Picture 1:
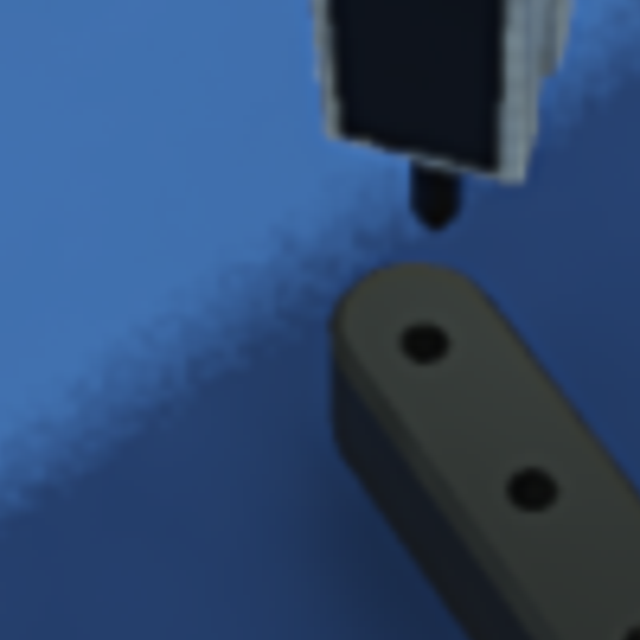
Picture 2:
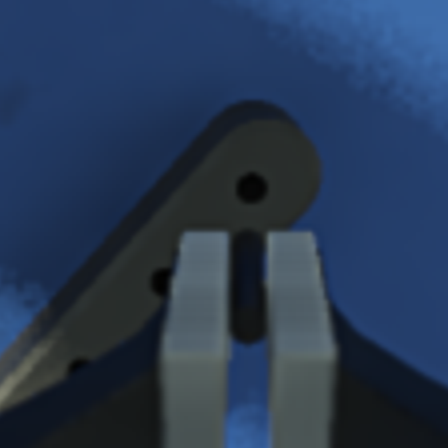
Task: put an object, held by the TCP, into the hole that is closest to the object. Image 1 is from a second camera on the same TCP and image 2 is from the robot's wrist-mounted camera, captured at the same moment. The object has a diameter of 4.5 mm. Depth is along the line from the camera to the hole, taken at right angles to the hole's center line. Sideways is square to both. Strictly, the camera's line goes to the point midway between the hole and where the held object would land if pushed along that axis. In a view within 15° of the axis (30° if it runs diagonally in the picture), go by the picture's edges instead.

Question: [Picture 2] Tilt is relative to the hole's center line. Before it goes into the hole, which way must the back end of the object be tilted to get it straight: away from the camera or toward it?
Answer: The back end must be tilted 3° away from the camera.
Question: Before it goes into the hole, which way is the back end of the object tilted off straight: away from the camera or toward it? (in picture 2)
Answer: The back end is tilted 3° toward the camera.
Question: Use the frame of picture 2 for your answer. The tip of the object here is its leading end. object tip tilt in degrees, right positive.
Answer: 7
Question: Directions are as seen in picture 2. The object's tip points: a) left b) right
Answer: b
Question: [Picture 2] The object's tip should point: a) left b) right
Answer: a
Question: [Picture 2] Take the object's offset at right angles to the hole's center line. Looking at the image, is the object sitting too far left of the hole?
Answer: Yes
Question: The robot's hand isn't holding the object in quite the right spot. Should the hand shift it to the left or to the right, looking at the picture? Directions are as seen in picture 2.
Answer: It should shift it to the right.
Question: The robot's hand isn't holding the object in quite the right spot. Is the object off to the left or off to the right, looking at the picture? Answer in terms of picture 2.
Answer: It's off to the left.
